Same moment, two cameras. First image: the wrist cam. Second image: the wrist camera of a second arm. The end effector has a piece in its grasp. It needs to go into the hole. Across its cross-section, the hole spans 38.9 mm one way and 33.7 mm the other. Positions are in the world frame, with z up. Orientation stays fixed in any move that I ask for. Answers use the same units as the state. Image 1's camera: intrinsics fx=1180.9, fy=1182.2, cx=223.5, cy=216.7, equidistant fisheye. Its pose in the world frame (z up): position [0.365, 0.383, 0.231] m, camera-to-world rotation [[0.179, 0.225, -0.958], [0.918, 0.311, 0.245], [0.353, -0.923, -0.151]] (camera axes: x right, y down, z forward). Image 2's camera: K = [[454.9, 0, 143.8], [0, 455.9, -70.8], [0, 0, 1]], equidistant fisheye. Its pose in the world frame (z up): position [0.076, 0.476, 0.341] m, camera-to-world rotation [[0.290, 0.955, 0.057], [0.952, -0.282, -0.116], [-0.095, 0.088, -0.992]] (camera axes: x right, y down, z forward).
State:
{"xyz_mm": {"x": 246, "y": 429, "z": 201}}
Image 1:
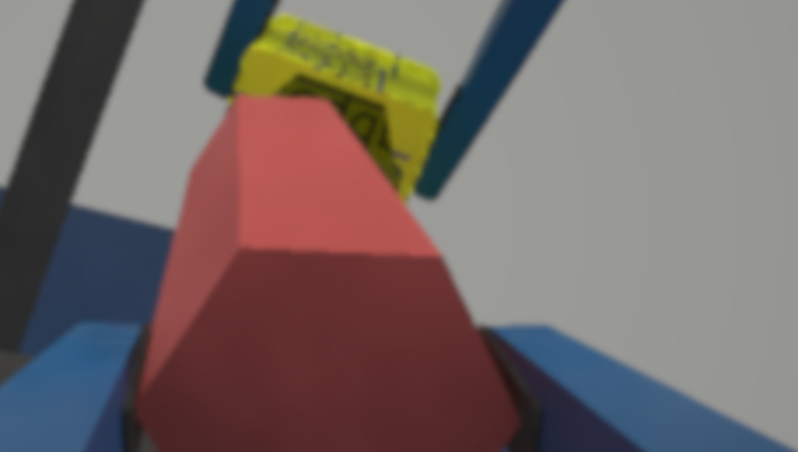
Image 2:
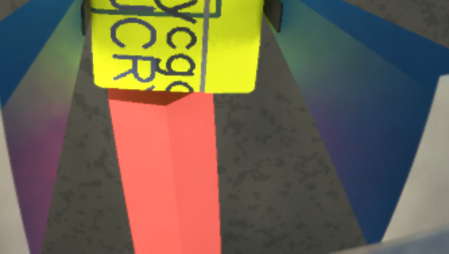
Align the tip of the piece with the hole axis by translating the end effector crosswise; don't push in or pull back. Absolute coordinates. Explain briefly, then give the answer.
Now at {"x": 246, "y": 429, "z": 201}
Move by {"x": 2, "y": 6, "z": 3}
x: 246 + 2 = 248
y: 429 + 6 = 435
z: 201 + 3 = 204
Final answer: {"x": 248, "y": 435, "z": 204}
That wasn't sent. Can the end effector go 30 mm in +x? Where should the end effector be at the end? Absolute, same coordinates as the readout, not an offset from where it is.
{"x": 276, "y": 429, "z": 201}
